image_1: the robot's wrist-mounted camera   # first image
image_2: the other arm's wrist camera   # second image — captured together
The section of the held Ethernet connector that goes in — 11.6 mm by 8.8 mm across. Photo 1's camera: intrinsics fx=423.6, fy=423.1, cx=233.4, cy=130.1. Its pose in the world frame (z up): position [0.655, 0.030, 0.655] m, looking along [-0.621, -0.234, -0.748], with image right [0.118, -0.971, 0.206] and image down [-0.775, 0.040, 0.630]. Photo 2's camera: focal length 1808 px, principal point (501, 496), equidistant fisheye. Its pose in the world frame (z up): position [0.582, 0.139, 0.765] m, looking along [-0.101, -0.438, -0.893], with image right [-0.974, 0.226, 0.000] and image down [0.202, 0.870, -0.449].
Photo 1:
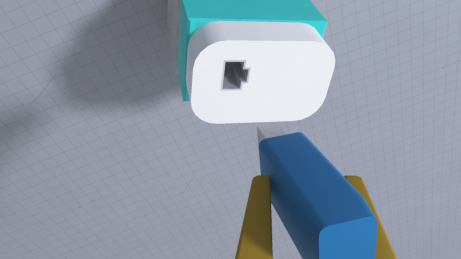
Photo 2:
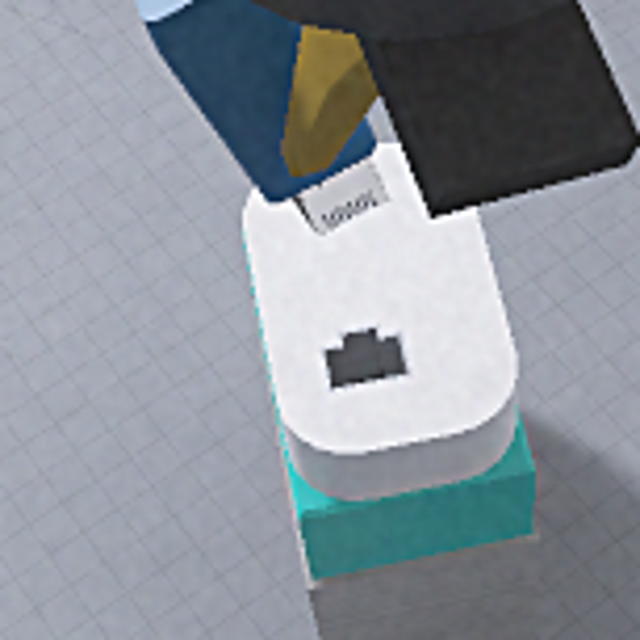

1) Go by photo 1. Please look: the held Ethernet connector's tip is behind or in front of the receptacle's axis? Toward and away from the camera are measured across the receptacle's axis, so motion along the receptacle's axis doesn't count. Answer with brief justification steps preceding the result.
Photo 1: leading end at (267, 139), receptacle at (233, 75)
Photo 2: leading end at (347, 201), receptacle at (365, 361)
Let g be the gap along the axis, d the offset away from photo 1's camera, and s the offset to the right in photo 1
s ≈ 3.0 mm
In photo 1 it looks 23.2 mm out along the axis: 0.57 g + 0.82 d - 0.01 s = 23.2
In photo 2 it looks 0.3 mm across the axis (right is positive): 0.87 d - 0.5 s = 0.3
Solving: g = 37.8 mm, d = 2.1 mm
Answer: Behind
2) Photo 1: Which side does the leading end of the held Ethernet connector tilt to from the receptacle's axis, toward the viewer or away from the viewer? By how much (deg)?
14 degrees away
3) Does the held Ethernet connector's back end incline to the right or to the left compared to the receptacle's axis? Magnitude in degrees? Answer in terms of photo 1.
7 degrees right
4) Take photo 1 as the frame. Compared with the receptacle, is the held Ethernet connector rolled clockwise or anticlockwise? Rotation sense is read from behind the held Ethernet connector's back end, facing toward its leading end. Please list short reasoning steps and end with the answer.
Across its leading end, its midline runs from (254, 141) to (280, 136)
Matched to the receptacle, that would run from (254, 139) to (280, 138)
So it's rolled about 9° anticlockwise
Answer: Anticlockwise
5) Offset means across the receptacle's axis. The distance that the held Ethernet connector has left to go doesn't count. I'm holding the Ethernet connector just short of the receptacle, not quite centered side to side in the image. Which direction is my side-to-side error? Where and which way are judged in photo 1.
Rightward.
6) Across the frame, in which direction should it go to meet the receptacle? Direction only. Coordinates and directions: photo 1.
left
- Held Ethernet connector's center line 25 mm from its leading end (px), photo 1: (294, 177)
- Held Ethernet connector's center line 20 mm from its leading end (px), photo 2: (297, 125)
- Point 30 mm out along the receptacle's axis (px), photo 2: (351, 254)
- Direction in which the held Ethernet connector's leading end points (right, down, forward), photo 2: [0.26, 0.37, 0.89]
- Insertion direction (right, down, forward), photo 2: [0.00, 0.45, 0.89]
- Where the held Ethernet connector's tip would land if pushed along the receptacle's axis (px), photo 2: (364, 342)
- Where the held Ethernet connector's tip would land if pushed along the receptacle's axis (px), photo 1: (241, 76)
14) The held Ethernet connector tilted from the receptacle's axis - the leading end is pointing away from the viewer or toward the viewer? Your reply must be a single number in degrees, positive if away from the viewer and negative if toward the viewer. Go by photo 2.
2
